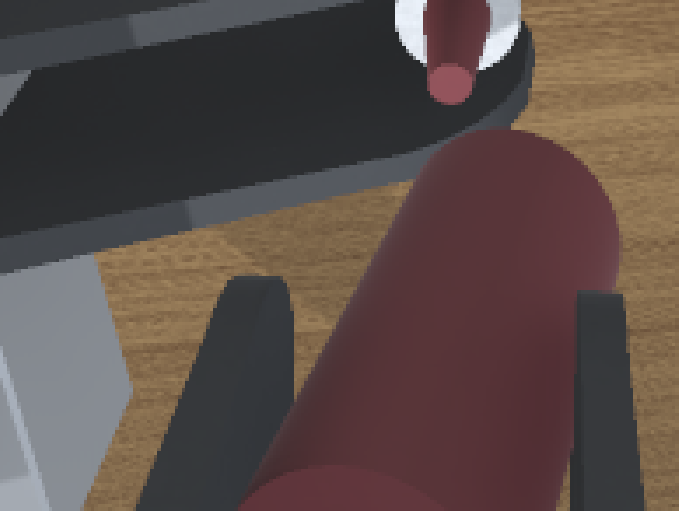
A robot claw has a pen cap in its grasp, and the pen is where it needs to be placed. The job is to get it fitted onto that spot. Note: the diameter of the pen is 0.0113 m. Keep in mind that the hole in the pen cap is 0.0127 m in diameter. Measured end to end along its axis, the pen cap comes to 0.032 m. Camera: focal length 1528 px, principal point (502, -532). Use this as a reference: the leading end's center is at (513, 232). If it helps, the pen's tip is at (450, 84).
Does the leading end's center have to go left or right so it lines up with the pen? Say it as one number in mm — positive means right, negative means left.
-5
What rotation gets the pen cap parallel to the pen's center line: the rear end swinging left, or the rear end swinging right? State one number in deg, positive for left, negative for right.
-12
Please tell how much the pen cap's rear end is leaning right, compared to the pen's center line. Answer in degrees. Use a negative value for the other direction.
-12
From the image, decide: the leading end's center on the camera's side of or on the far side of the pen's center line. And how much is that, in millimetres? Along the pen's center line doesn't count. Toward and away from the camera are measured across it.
0 mm
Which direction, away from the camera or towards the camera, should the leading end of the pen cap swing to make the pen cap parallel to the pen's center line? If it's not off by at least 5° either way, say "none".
Towards
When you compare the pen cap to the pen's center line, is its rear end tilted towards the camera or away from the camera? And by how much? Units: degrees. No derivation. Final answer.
7° towards
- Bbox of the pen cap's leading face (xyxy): [408, 125, 621, 339]
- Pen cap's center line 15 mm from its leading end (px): (454, 379)
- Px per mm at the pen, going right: 13.2
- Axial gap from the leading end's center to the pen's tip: 15 mm
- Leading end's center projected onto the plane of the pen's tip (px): (517, 93)
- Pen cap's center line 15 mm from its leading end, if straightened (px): (507, 417)
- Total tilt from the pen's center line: 14°
